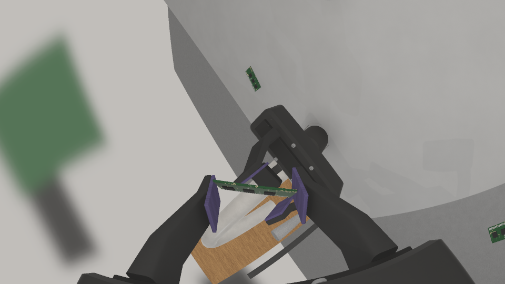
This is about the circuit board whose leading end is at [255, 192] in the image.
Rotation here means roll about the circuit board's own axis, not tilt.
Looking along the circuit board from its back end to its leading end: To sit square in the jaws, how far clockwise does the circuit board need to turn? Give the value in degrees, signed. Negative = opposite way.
-13
